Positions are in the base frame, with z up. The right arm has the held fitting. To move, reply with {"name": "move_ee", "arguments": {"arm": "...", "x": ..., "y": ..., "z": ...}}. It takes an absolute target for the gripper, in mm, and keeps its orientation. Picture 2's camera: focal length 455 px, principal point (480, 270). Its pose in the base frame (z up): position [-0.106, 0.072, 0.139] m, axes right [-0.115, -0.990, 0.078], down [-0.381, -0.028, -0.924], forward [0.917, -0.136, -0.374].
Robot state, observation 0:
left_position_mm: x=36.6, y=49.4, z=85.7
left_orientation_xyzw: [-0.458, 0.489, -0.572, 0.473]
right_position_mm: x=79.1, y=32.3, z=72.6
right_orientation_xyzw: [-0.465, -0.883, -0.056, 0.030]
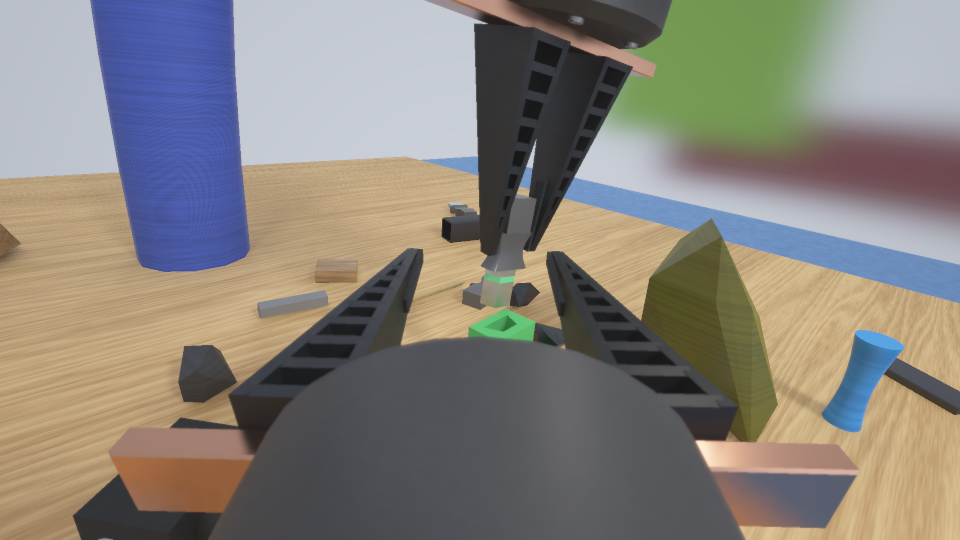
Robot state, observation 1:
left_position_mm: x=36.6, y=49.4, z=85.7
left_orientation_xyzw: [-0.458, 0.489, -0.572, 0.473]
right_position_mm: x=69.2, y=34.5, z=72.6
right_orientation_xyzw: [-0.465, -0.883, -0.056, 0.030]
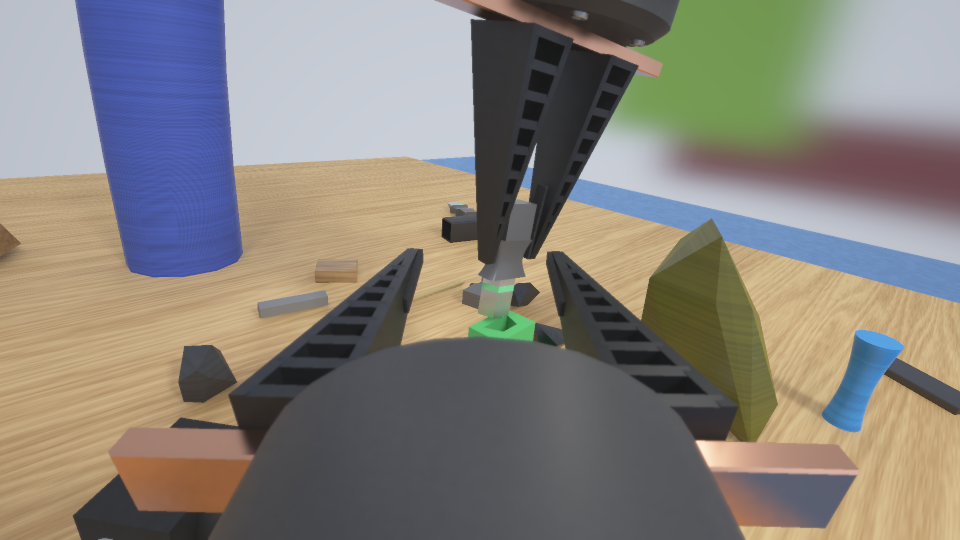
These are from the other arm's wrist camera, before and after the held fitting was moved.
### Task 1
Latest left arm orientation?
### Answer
[-0.458, 0.489, -0.572, 0.473]

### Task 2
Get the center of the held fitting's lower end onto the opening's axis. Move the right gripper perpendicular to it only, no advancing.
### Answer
{"name": "move_ee", "arguments": {"arm": "right", "x": 65.2, "y": 31.6, "z": 72.6}}

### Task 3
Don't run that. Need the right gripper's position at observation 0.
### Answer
x=79.1, y=32.3, z=72.6
